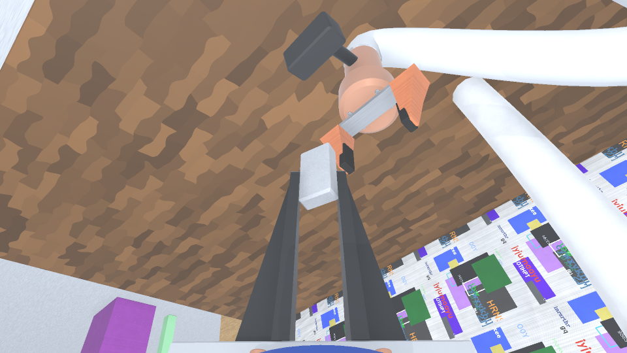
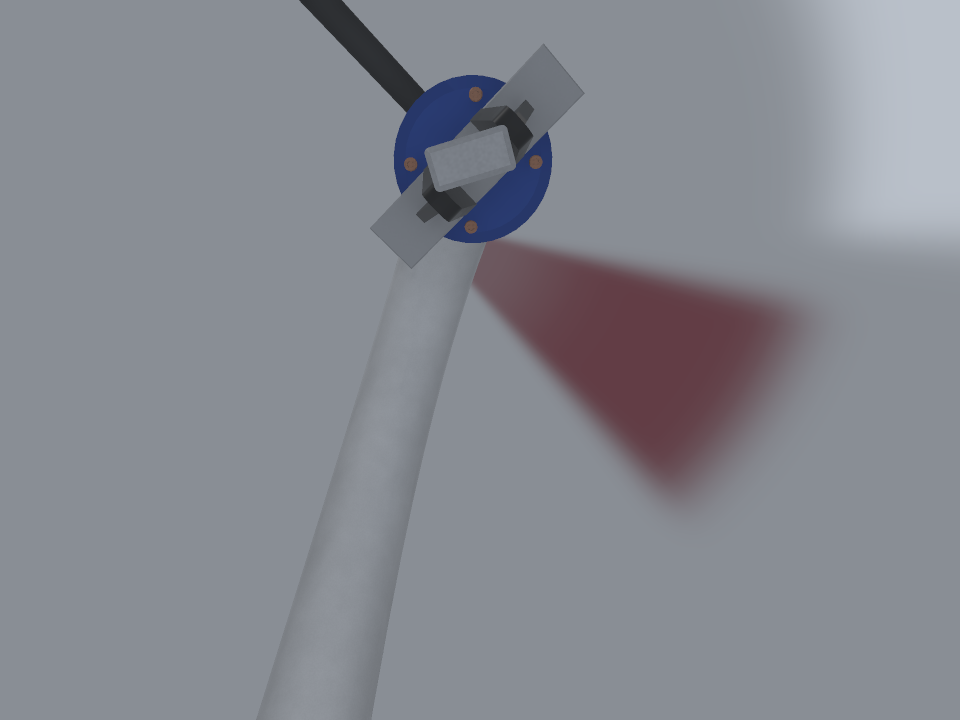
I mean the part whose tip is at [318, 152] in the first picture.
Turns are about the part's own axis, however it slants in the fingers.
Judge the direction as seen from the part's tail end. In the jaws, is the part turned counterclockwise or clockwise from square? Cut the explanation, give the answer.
Counterclockwise
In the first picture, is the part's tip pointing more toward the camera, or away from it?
Away
